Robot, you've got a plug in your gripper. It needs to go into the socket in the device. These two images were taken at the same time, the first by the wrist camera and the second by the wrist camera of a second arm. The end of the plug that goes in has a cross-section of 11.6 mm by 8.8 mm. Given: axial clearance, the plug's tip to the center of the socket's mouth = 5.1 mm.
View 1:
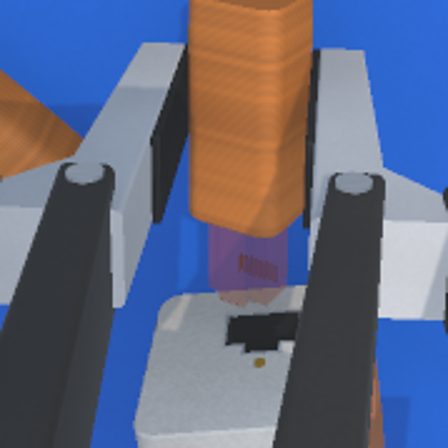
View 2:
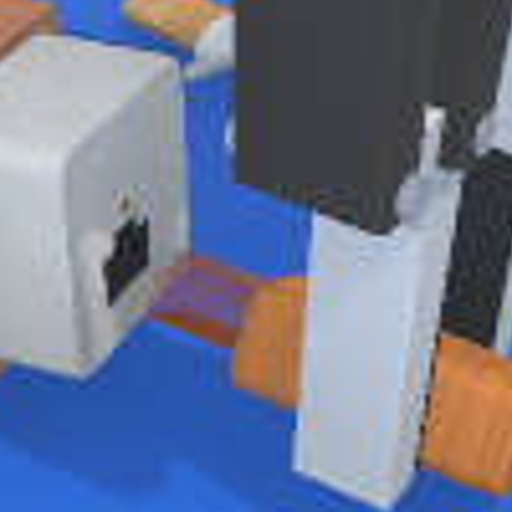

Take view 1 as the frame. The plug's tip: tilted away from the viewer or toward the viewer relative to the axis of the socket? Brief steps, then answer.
If it were straight, the plug would be seen about 53° from end-on
It's seen about 57° from end-on
Its back end leans 57 - 53 = 4° away from the viewer, so its tip points toward the viewer
Answer: toward
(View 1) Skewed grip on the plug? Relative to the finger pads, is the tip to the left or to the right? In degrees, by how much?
0 degrees
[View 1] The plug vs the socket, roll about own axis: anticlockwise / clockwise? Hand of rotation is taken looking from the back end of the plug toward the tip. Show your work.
Across its tip, its midline runs from (219, 279) to (277, 298)
Matched to the socket, that would run from (214, 287) to (281, 289)
So it's rolled about 26° clockwise
Answer: clockwise
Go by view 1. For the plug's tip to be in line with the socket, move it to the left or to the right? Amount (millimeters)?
1.5 mm right
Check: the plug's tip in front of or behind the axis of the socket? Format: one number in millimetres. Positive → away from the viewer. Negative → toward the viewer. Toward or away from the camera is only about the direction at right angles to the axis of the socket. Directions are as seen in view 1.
4.6
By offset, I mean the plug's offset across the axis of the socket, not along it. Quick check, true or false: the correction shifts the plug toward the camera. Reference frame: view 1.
True
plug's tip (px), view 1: (248, 288)
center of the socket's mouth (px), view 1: (263, 328)
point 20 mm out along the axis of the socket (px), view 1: (247, 230)
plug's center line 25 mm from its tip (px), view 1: (249, 157)
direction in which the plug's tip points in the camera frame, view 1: [-0.03, 0.95, 0.31]
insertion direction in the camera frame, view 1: [0.11, 0.91, 0.39]
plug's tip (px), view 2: (170, 288)
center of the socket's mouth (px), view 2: (127, 262)
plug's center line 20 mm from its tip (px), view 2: (297, 341)
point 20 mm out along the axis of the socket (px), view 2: (264, 292)
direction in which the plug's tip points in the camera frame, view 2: [-0.88, -0.35, 0.33]
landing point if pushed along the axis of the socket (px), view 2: (137, 280)
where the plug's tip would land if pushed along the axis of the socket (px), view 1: (252, 312)
